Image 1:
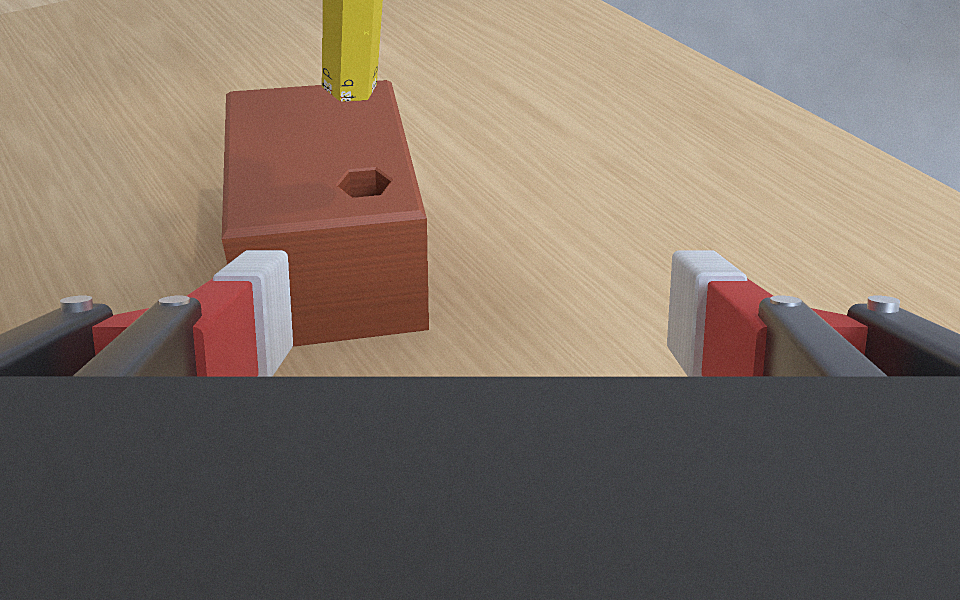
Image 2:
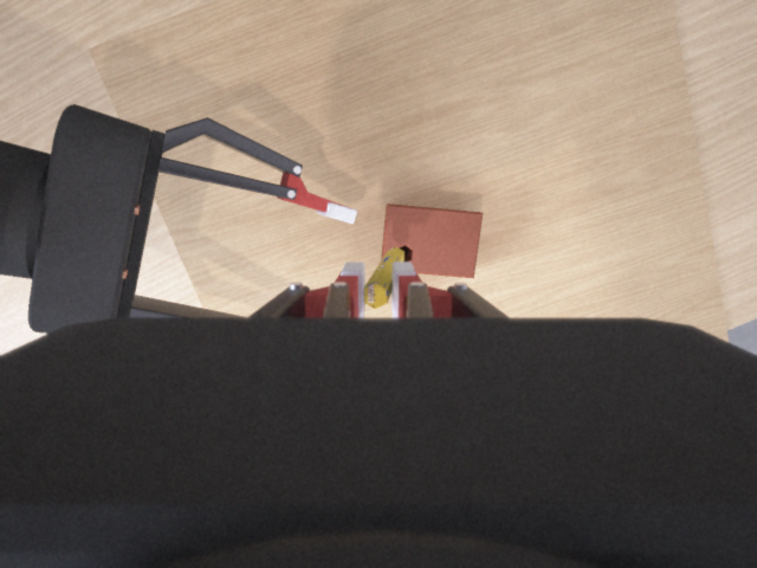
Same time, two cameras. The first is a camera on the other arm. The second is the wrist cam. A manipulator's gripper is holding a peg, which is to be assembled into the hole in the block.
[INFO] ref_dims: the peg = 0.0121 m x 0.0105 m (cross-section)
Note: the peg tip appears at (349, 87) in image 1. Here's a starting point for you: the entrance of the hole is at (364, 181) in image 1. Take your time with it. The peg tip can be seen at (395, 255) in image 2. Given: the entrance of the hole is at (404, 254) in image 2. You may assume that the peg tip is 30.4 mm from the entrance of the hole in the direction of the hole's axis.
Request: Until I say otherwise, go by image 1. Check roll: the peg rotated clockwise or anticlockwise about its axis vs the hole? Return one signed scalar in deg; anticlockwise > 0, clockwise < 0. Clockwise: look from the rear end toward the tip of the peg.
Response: +5
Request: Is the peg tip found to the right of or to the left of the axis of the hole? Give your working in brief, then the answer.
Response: Tip at (349, 87), hole at (364, 181)
Gap along the axis ≈ 30.4 mm
Pushed straight in, it lands at (359, 201)
Its miss has a component of 6.9 px to the left
Scale that way ≈ 4.09 px/mm
Offset = 6.9 / 4.09 = 1.7 mm
Answer: left
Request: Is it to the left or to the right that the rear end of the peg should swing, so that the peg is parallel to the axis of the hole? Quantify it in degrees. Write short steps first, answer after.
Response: Tip at (349, 87)
10 mm back along its center line: (351, 48)
If it were straight, that would be at (345, 44)
The difference has a component of 5.0 px to the right
At about 4.79 px/mm, that's 5.0 / 4.79 = 1.0 mm
Its rear end leans asin(1.0 / 10) = 6° that way, so its tip points to the left
Answer: left, 6°
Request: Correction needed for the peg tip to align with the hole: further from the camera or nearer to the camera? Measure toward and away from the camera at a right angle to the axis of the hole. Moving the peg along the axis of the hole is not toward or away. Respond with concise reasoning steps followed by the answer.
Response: Tip at (349, 87), hole at (364, 181)
Gap along the axis ≈ 30.4 mm
Pushed straight in, it lands at (359, 201)
Its miss has a component of 19.0 px nearer to the camera
Scale that way ≈ 2.35 px/mm
Offset = 19.0 / 2.35 = 8.1 mm
Answer: further
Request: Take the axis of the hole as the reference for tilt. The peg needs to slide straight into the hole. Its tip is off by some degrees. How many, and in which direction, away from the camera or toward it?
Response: 8 degrees, away from the camera.
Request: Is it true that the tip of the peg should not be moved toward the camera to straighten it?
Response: No
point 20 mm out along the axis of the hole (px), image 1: (358, 110)
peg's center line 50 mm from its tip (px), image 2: (385, 275)
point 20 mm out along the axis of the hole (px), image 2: (406, 257)
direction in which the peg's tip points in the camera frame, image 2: [0.15, -0.27, 0.95]
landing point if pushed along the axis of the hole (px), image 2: (393, 250)
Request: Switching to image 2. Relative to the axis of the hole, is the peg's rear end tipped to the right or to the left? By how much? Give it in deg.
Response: left, 9°
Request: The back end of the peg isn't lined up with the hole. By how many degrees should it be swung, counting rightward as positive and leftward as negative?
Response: +9°
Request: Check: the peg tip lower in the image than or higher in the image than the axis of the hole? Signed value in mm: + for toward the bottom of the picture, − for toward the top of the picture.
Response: -2.8
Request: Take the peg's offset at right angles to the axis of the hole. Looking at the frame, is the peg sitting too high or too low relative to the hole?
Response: Too high
